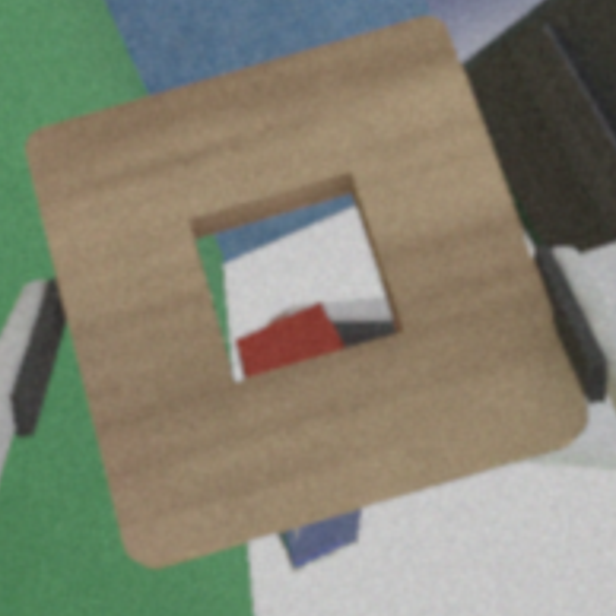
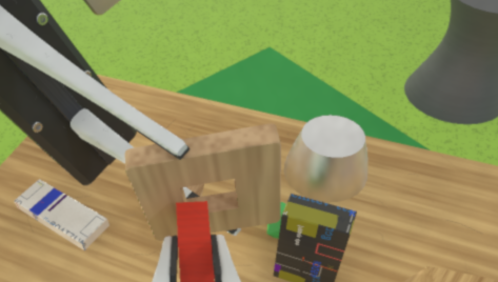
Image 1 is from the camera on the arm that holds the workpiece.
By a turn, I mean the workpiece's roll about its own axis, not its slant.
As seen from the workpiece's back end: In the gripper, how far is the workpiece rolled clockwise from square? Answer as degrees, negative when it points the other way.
-13
